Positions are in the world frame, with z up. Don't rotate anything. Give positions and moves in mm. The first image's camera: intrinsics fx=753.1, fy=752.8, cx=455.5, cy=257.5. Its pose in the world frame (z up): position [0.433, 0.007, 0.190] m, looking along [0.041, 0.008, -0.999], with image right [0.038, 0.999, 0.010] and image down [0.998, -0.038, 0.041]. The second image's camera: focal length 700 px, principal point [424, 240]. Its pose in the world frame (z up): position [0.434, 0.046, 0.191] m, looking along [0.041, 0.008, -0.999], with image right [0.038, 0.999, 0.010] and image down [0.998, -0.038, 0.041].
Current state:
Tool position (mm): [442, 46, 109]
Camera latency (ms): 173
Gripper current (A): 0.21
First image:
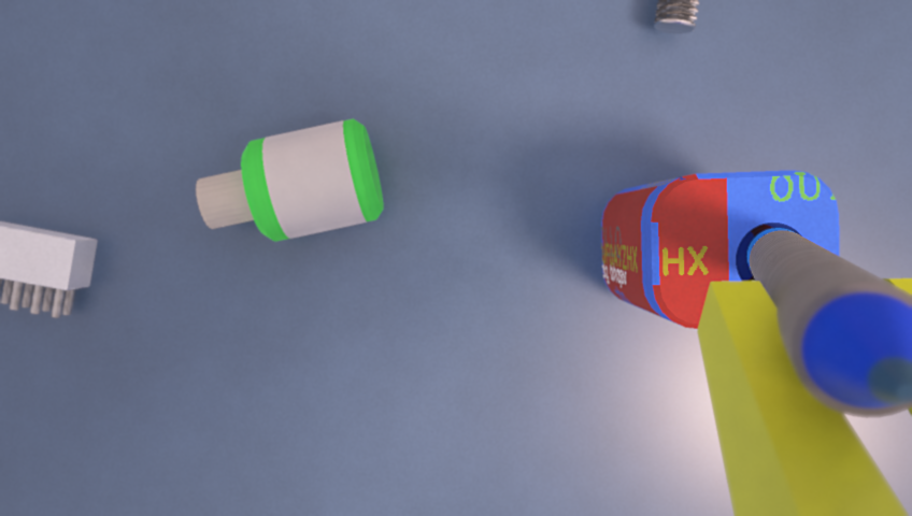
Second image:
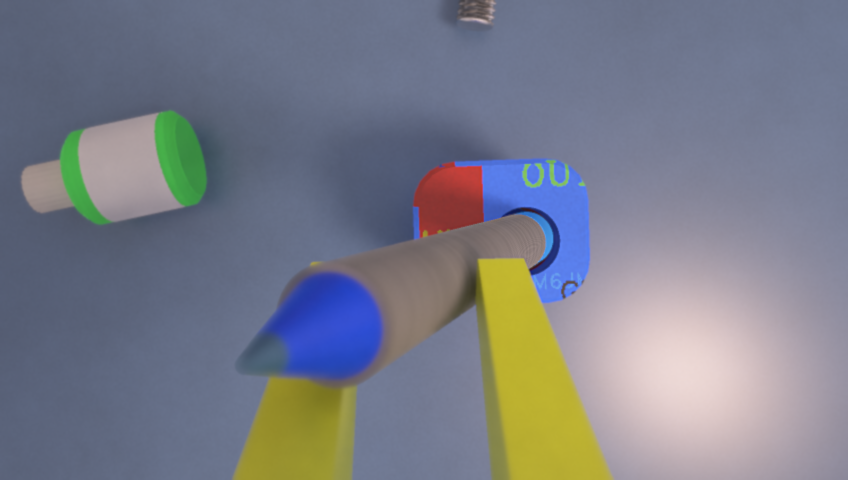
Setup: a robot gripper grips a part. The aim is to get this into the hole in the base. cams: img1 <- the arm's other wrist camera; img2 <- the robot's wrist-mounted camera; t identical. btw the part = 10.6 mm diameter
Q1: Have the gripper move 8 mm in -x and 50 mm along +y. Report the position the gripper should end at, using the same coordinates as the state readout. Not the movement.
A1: [434, 96, 109]
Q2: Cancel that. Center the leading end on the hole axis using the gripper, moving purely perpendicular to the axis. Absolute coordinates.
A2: [443, 46, 109]
